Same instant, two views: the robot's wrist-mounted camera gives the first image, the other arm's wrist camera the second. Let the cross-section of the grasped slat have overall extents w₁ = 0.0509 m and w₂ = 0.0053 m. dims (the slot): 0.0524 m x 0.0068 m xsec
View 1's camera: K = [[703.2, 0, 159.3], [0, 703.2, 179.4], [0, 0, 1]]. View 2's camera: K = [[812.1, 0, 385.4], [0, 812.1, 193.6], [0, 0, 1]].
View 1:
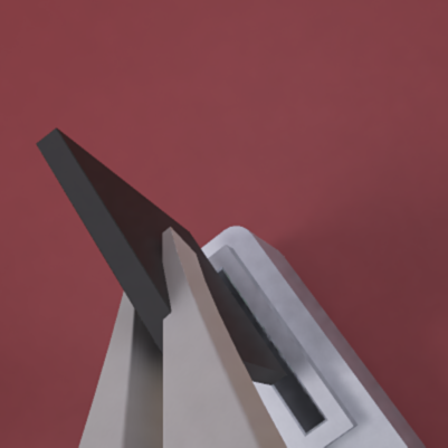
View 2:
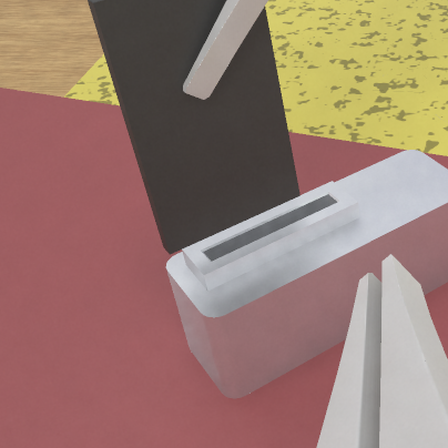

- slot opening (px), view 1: (261,346)
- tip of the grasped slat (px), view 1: (228,304)
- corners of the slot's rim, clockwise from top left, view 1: (204,282), (221,268), (325,419), (305,433)
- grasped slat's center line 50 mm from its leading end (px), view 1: (173,273)
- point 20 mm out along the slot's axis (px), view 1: (241,343)
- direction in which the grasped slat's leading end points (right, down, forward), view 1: [0.34, 0.30, 0.89]
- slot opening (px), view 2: (272,224)
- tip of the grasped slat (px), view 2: (234,221)
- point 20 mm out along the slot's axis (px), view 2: (264,180)
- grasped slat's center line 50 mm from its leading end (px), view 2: (202,92)
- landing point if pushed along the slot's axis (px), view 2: (238,239)
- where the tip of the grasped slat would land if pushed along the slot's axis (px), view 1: (237,307)
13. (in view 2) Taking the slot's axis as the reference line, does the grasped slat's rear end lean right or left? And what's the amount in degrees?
left, 1°
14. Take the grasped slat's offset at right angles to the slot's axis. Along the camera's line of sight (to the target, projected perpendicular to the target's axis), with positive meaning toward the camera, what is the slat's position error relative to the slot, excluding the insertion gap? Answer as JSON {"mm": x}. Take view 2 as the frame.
{"mm": 4.5}
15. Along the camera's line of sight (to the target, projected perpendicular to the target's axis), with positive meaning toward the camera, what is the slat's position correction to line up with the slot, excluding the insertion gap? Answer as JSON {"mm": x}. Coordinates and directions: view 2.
{"mm": -4.5}
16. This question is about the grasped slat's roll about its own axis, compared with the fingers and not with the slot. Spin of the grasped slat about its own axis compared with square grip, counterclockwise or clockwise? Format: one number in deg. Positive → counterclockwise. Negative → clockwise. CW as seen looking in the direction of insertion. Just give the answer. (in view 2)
0
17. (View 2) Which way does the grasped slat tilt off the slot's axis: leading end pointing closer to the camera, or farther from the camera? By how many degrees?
closer, 4°
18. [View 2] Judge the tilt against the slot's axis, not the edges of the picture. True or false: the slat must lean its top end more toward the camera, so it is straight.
True
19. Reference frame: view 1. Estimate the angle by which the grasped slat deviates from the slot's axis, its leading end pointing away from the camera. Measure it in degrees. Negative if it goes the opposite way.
3
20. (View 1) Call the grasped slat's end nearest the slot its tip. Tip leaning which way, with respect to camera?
Away from the camera.
